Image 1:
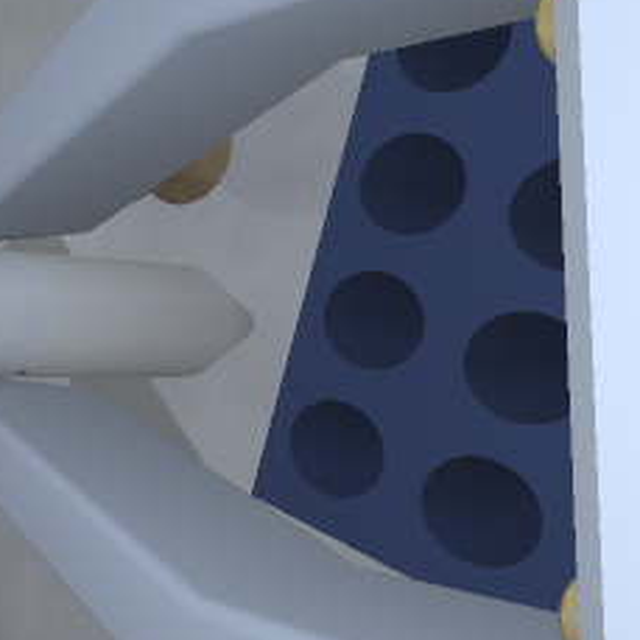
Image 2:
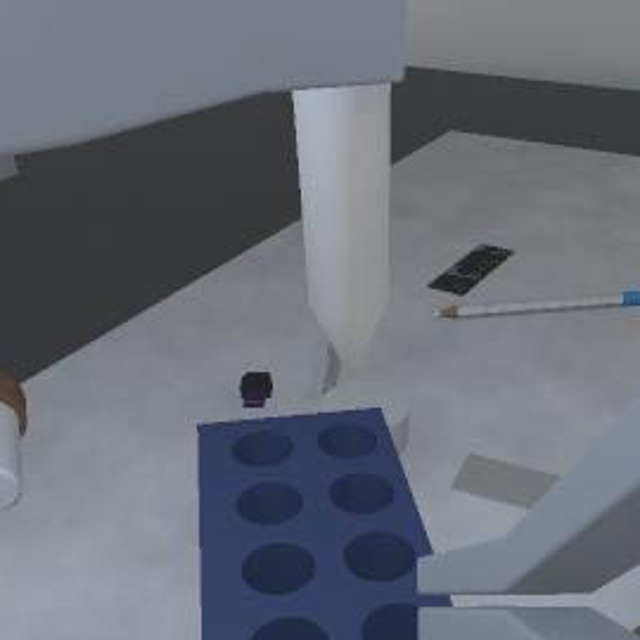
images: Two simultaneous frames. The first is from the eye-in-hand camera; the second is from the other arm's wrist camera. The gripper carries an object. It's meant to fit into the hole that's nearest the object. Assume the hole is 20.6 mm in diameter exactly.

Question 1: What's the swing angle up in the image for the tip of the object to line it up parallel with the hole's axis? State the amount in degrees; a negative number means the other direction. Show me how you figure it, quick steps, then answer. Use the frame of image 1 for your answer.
Tip at x=242, y=322
50 mm back along its center line: x=45, y=315
If it were straight, that would be at x=35, y=322
The difference has a component of 7.3 px up in the image
At about 6.31 px/mm, that's 7.3 / 6.31 = 1.2 mm
Its rear end leans asin(1.2 / 50) = 1° that way, so its tip points down in the image
Answer: 1

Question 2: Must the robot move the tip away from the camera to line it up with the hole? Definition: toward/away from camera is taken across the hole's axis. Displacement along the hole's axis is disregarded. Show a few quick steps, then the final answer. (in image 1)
Image 1: tip at x=242, y=322, hole at x=371, y=320
Image 2: tip at x=350, y=361, hole at x=361, y=492
Let g be the gap along the axis, d the offset away from image 1's camera, and s the offset downward in image 1
s ≈ 0.5 mm
In image 1 it looks 20.0 mm out along the axis: 0.51 g + 0.86 d = 20.0
In image 2 it looks 34.3 mm out along the axis: 0.78 g + 0.29 d + 0.55 s = 34.3
Solving: g = 44.9 mm, d = -3.4 mm
Answer: yes

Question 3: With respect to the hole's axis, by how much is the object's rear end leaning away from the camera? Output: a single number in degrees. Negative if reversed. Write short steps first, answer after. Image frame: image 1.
If it were straight, the object would be seen about 36° from end-on
It's seen about 34° from end-on
Its rear end leans 36 - 34 = 2° towards the camera, so its tip points away from the camera
Answer: -2

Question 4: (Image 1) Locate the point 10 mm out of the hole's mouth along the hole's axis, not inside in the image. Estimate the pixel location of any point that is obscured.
x=341, y=320

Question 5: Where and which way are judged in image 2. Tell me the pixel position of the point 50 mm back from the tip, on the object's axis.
x=343, y=149

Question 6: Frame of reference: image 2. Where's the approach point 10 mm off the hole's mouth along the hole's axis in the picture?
x=362, y=466

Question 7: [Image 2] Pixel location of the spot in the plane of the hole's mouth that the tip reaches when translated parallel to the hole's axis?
x=351, y=495

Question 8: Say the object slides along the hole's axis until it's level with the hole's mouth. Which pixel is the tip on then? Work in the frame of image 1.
x=388, y=322
